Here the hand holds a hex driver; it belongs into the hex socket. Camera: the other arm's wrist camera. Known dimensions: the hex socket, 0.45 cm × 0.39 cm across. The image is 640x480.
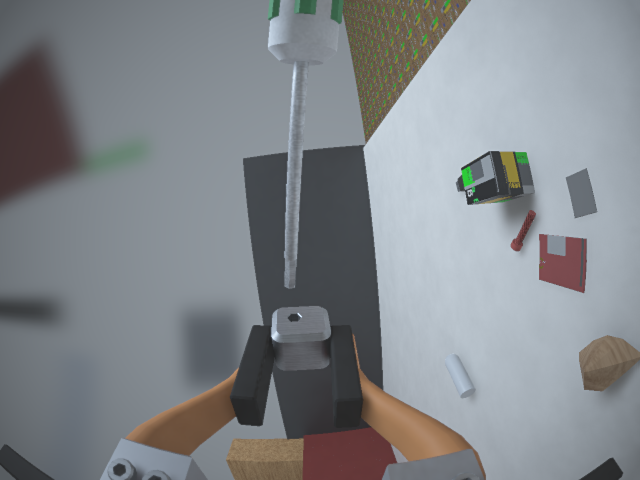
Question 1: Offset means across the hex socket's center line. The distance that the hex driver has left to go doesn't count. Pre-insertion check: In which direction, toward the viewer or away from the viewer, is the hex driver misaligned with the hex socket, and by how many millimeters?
Away from the viewer, 1.2 mm

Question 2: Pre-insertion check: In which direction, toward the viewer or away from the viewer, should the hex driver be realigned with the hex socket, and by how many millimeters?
Toward the viewer, 1.2 mm

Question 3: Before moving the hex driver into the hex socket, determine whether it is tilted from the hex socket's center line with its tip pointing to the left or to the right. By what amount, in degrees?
4° left

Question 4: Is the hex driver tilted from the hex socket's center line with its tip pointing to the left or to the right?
left

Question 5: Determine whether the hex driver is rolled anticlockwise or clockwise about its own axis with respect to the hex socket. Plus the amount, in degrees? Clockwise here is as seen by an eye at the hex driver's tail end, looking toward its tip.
Hard to tell from this view: somewhere between 5° anticlockwise and 38° anticlockwise. I'd look again from closer, or from another side.
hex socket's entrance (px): [294, 317]
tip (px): [290, 285]
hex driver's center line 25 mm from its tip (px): [292, 208]
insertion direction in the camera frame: [0.00, 0.90, 0.44]
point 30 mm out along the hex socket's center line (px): [289, 233]
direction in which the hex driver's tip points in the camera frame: [-0.08, 0.89, 0.44]
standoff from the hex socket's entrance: 11.8 mm
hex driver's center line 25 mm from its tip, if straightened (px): [285, 208]
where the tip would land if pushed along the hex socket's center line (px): [292, 314]
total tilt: 4°
